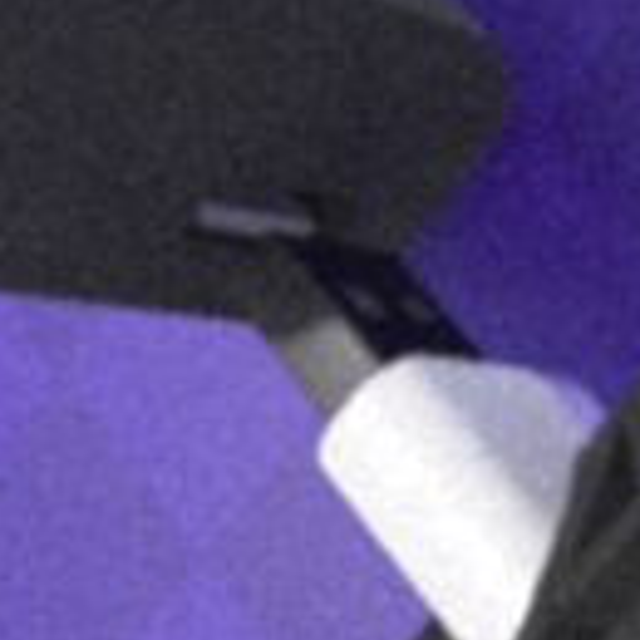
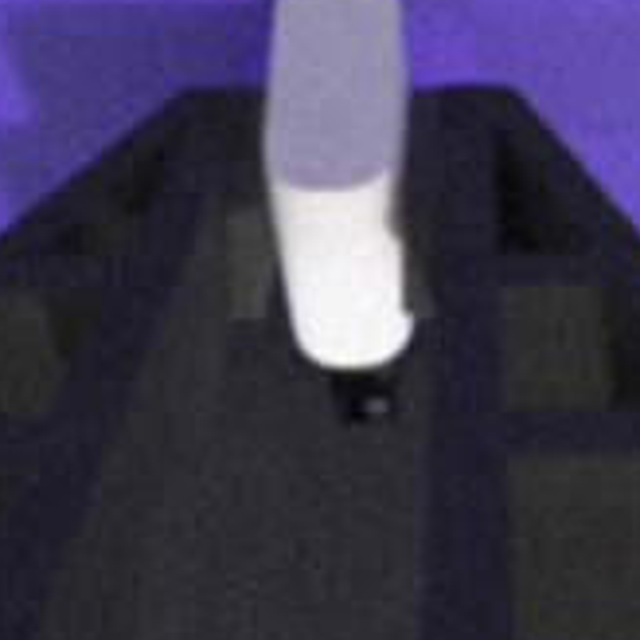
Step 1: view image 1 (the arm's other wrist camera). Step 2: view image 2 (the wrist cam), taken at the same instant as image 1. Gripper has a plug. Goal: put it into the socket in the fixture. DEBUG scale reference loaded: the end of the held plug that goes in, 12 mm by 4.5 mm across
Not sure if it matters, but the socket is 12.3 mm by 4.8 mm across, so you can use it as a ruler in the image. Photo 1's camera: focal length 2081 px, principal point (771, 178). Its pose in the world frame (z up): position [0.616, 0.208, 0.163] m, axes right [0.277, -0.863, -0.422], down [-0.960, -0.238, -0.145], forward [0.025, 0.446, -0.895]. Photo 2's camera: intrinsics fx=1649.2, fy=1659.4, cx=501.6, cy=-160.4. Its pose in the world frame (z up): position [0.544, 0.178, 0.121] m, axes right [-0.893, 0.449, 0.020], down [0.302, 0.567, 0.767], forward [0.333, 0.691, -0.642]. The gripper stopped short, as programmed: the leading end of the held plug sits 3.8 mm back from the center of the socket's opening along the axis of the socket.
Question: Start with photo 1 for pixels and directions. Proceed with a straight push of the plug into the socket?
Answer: Yes. It's lined up and straight, so guide it straight in.
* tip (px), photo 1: (309, 266)
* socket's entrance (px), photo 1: (274, 221)
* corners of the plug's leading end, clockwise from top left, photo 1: (266, 224), (395, 249), (349, 304), (217, 285)
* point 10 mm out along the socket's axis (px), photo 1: (371, 340)
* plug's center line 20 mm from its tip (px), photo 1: (517, 518)
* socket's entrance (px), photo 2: (366, 346)
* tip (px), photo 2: (365, 326)
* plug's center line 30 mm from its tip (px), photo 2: (340, 127)
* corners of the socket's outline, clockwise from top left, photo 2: (339, 274), (399, 273), (395, 424), (332, 425)
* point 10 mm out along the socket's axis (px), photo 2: (360, 291)
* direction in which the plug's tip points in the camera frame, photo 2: [-0.01, 0.64, 0.77]
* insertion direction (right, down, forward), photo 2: [-0.01, 0.64, 0.77]
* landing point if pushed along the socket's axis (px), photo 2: (367, 346)
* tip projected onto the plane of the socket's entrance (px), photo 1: (273, 222)
